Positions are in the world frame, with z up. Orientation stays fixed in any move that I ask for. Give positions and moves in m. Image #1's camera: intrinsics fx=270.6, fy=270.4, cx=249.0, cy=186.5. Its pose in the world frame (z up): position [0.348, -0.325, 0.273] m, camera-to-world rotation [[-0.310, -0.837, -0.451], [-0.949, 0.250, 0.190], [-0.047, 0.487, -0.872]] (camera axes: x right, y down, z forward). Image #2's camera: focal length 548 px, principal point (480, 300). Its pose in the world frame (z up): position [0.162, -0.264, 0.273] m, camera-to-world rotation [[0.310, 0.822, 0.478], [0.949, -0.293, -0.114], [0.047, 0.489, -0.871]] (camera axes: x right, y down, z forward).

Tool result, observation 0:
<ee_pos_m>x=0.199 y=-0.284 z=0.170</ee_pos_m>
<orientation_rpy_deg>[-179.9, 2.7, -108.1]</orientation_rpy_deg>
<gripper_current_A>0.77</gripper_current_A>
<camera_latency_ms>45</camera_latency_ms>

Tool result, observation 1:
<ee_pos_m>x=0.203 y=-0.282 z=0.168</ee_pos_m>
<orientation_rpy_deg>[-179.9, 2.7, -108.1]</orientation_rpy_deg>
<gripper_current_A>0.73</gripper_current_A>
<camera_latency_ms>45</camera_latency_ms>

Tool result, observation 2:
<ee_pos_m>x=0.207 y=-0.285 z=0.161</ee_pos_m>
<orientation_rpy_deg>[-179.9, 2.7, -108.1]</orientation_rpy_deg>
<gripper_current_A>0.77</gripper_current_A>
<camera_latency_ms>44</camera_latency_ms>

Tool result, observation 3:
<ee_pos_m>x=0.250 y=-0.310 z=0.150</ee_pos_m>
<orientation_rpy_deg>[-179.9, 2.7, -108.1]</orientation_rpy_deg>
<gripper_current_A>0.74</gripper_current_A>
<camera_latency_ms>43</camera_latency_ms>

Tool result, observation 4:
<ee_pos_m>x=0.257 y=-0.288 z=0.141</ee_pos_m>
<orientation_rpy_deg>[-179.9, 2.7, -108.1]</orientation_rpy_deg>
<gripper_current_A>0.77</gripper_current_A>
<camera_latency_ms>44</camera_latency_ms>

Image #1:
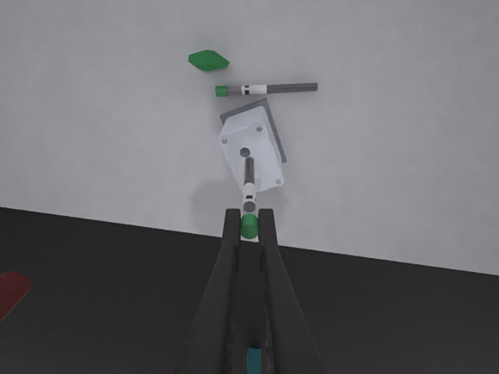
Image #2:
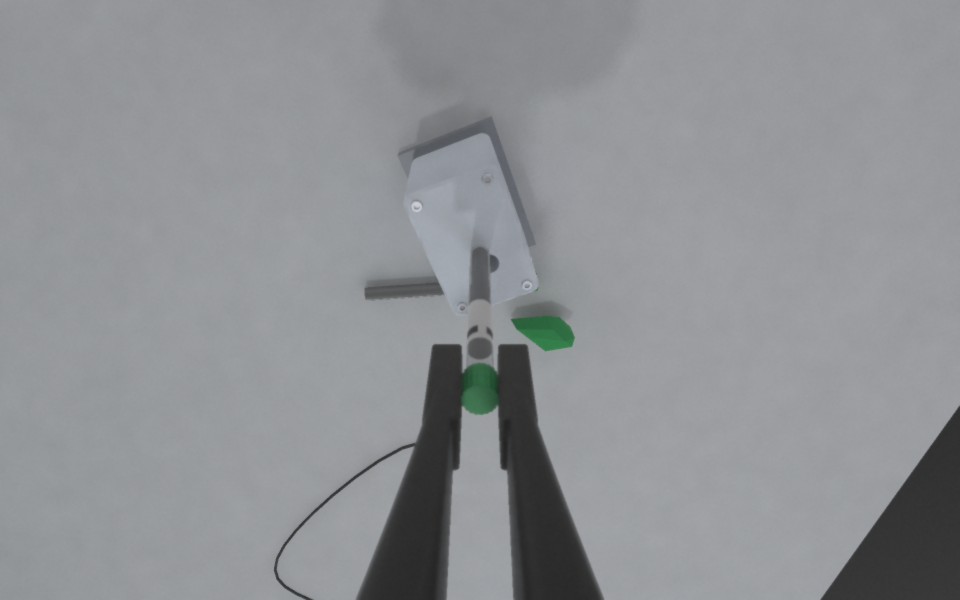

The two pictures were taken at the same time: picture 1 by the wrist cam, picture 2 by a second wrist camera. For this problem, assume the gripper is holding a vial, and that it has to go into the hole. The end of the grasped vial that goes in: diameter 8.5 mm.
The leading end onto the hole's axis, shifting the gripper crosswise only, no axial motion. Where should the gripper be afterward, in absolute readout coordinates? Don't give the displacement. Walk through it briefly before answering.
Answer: Now at x=0.257 y=-0.288 z=0.141
Move by x=0.007 y=0.002 z=0.000
x: 0.257 + 0.007 = 0.264
y: -0.288 + 0.002 = -0.286
z: 0.141 + 0.000 = 0.141
Answer: x=0.264 y=-0.286 z=0.141
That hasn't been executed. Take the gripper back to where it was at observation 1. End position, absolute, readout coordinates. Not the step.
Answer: x=0.203 y=-0.282 z=0.168
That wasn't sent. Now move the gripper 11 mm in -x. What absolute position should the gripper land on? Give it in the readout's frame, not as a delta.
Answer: x=0.246 y=-0.288 z=0.141
